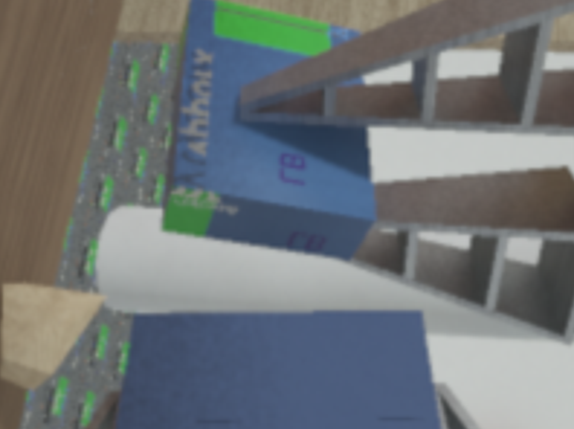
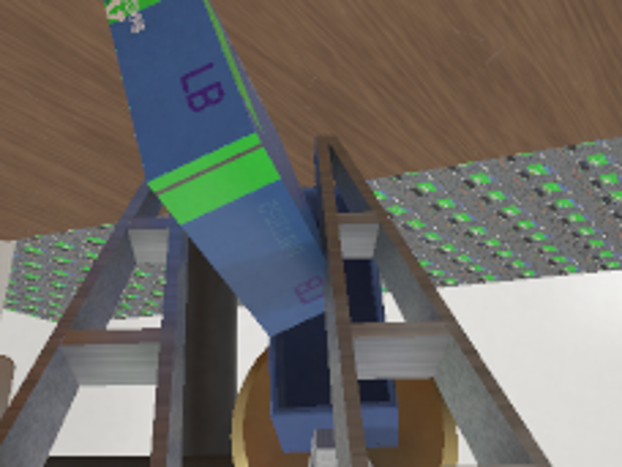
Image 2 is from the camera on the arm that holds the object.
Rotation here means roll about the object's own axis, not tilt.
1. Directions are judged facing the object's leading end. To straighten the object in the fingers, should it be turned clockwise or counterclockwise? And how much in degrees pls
17° counterclockwise

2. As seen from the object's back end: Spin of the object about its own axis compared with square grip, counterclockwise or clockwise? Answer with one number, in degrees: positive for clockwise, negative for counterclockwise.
-17

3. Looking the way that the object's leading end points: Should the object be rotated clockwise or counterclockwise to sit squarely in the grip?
clockwise
